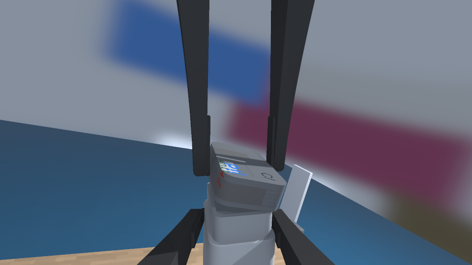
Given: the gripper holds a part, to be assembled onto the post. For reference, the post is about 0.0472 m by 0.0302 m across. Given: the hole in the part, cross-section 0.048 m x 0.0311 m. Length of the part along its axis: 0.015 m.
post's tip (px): [235, 194]
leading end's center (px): [236, 182]
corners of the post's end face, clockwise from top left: [206, 181], [249, 179], [275, 212], [213, 218]
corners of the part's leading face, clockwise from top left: [204, 160], [250, 169], [281, 213], [214, 205]
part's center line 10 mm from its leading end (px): [241, 167]
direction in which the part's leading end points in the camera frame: [-0.29, 0.94, 0.19]
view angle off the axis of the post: 66°
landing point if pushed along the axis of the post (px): [236, 194]
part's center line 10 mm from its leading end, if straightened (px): [237, 166]

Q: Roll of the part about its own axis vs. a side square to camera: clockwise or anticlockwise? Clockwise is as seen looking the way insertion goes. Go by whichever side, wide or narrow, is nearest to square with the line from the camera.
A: anticlockwise

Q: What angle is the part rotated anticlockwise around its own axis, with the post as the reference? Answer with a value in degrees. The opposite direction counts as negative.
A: 2

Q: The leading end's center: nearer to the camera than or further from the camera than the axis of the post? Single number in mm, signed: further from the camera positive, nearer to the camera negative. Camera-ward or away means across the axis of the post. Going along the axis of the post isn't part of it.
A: 0

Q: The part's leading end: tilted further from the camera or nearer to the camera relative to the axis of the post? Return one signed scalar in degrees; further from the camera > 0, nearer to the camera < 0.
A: 4

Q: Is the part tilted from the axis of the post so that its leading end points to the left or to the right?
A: left
